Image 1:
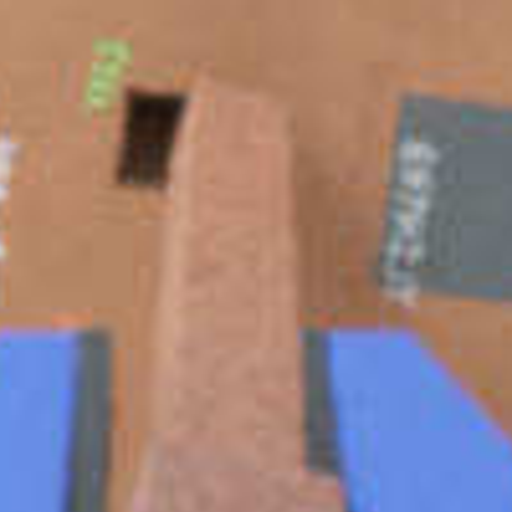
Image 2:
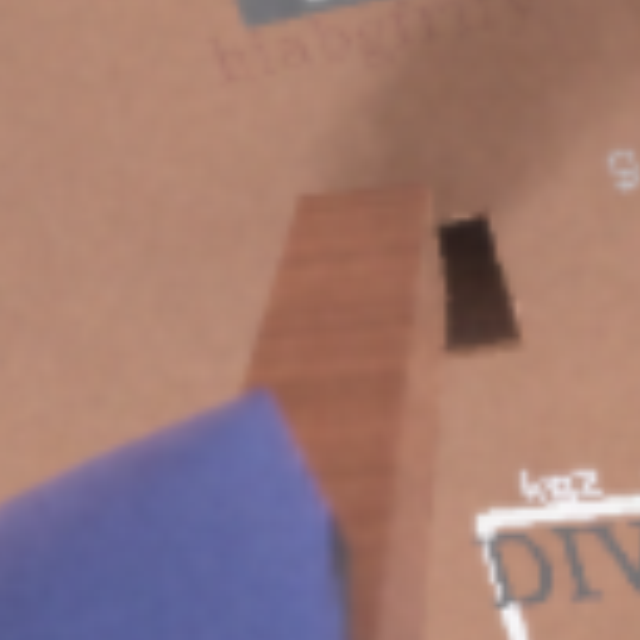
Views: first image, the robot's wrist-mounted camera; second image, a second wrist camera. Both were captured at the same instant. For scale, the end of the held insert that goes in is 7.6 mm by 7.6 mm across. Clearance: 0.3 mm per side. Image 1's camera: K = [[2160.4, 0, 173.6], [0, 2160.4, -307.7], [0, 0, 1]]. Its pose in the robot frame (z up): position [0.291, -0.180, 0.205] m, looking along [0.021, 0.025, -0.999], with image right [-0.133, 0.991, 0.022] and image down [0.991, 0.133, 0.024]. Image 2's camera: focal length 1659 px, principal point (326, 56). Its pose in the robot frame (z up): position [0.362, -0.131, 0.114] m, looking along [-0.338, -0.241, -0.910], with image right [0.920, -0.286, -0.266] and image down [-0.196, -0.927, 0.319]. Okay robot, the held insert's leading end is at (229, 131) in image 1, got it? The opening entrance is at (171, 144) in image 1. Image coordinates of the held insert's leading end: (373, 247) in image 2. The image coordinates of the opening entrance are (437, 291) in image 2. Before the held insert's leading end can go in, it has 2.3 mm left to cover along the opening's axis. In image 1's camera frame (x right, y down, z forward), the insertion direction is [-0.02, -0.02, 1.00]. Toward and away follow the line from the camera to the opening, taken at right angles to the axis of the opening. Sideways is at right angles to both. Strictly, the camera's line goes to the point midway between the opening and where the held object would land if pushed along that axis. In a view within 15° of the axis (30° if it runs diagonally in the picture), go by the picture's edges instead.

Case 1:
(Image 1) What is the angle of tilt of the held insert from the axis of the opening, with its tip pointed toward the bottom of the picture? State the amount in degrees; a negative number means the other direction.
-9

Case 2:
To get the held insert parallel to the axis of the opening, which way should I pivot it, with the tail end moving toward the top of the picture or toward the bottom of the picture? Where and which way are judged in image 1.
Up

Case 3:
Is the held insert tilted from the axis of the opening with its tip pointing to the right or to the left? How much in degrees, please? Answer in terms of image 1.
3° right

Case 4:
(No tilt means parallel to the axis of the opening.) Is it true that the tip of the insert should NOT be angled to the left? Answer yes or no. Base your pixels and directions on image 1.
no

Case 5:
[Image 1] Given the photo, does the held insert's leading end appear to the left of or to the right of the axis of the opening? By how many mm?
5 mm right

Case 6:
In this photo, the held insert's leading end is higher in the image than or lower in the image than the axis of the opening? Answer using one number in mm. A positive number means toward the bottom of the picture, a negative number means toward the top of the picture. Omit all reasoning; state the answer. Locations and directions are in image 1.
-2

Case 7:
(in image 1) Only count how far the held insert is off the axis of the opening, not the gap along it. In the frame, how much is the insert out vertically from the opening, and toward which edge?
2 mm, toward the top edge

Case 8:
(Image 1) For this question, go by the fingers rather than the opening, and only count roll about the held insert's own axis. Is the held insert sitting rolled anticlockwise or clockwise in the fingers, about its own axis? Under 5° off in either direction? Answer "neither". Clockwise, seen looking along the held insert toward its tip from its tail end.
Clockwise

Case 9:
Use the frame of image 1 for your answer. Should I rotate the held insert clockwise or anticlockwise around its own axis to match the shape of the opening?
Anticlockwise
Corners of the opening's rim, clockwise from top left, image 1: (128, 88), (226, 101), (213, 199), (115, 186)
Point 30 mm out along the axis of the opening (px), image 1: (180, 245)
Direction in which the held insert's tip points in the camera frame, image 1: [0.03, -0.18, 0.98]
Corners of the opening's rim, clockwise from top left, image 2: (355, 240), (485, 218), (521, 343), (392, 361)
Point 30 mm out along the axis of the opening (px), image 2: (296, 600)
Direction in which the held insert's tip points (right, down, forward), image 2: [0.10, -0.31, 0.94]
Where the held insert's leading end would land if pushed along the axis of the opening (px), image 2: (383, 230)
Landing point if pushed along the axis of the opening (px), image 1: (227, 124)
